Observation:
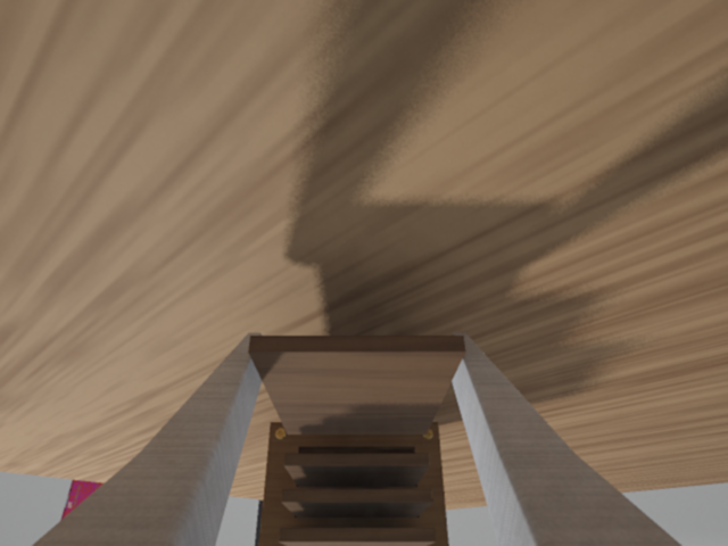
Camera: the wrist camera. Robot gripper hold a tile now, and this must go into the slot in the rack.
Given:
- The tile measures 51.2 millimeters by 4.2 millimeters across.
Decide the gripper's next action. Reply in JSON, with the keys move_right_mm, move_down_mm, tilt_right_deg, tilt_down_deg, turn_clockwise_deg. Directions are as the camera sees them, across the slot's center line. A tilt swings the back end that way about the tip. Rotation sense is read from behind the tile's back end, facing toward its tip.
{"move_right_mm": 0.0, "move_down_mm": -0.4, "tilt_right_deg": 0, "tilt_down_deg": 1, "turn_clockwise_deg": 0}
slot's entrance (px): (356, 452)
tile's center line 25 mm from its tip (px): (356, 409)
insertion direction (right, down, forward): [0.00, 0.53, 0.85]
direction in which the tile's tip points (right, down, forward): [0.00, 0.54, 0.84]
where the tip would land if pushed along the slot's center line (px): (356, 453)
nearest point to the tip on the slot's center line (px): (356, 427)
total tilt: 1°
